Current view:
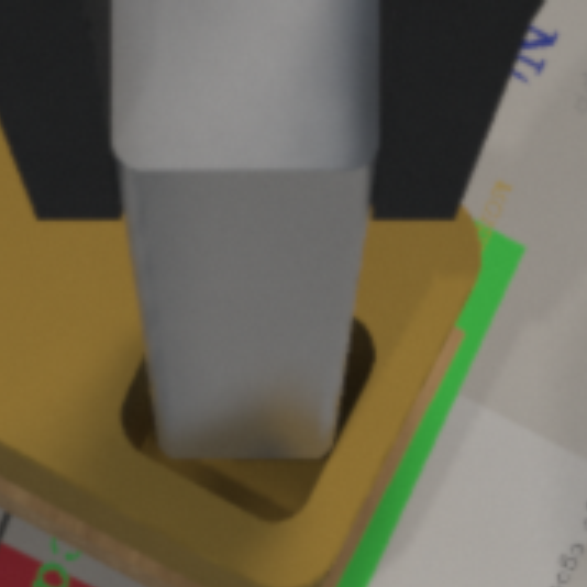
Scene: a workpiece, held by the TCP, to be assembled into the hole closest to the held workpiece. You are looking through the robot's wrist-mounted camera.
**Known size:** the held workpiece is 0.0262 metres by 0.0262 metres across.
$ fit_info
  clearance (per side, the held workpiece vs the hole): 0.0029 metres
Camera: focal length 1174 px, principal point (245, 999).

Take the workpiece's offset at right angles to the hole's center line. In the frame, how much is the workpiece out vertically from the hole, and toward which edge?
1 mm, toward the top edge
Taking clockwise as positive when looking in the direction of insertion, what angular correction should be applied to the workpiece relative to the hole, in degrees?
28°
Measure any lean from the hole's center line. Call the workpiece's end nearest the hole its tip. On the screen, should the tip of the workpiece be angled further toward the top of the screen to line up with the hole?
Yes
